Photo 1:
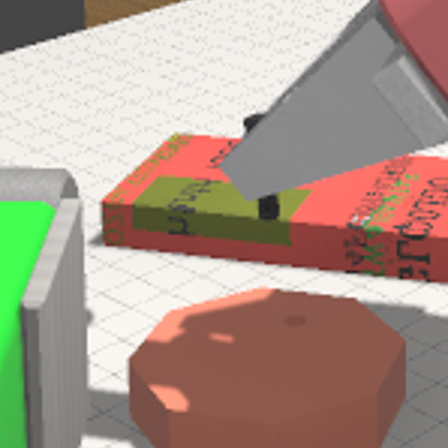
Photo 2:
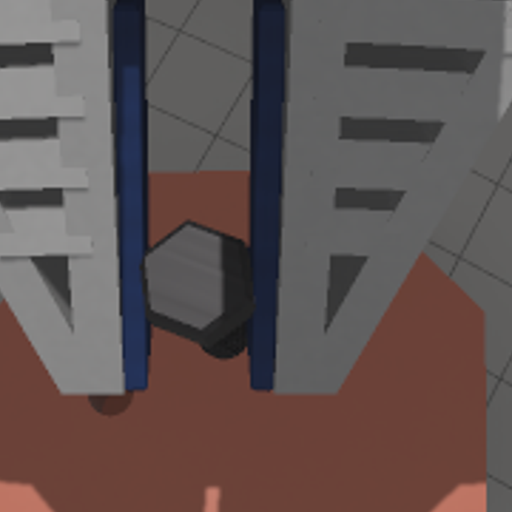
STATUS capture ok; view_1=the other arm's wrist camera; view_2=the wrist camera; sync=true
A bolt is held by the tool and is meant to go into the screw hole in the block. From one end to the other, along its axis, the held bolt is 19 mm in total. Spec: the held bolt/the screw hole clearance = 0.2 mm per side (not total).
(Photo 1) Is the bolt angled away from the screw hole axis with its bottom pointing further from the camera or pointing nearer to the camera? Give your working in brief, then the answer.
If it were straight, the bolt would be seen about 66° from end-on
It's seen about 70° from end-on
Its top leans 70 - 66 = 4° further from the camera, so its bottom points nearer to the camera
Answer: nearer
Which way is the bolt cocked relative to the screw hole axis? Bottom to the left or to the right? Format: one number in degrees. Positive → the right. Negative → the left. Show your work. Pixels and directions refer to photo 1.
Bottom at (269, 217)
10 mm back along its center line: (266, 164)
If it were straight, that would be at (267, 165)
The difference has a component of 1.2 px to the left
At about 5.59 px/mm, that's 1.2 / 5.59 = 0.2 mm
Its top leans asin(0.2 / 10) = 1° that way, so its bottom points to the right
Answer: 1
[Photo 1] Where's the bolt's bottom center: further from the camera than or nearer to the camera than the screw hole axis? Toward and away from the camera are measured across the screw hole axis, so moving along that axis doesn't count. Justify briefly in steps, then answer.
Photo 1: bottom at (269, 217), screw hole at (295, 320)
Photo 2: bottom at (224, 333), screw hole at (110, 393)
Let g be the gap along the axis, d the offset away from photo 1's camera, and s the offset to the right in photo 1
s ≈ -4.1 mm
In photo 1 it looks 18.4 mm out along the axis: 0.89 g + 0.46 d = 18.4
In photo 2 it looks 9.2 mm across the axis (right is positive): -0.96 d + 0.29 s = 9.2
Solving: g = 26.3 mm, d = -10.8 mm
Answer: nearer
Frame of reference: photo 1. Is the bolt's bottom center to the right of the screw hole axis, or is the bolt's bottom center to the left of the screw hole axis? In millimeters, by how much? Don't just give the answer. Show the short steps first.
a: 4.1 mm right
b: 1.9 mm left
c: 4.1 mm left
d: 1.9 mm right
Bottom at (269, 217), screw hole at (295, 320)
Gap along the axis ≈ 26.4 mm
Pushed straight in, it lands at (274, 349)
Its miss has a component of 22.0 px to the left
Scale that way ≈ 5.34 px/mm
Offset = 22.0 / 5.34 = 4.1 mm
Answer: c
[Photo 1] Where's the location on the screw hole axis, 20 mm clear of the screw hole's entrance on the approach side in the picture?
(291, 223)
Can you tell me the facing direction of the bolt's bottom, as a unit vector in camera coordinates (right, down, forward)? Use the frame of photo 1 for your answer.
[0.04, 0.98, 0.18]
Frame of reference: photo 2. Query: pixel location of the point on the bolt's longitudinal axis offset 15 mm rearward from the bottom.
(201, 290)
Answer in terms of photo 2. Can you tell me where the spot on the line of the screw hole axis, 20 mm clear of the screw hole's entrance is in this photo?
(78, 350)
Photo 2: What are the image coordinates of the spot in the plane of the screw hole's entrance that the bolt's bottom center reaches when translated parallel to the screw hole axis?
(233, 395)
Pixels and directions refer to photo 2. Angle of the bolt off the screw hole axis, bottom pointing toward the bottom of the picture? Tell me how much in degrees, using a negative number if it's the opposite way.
-3
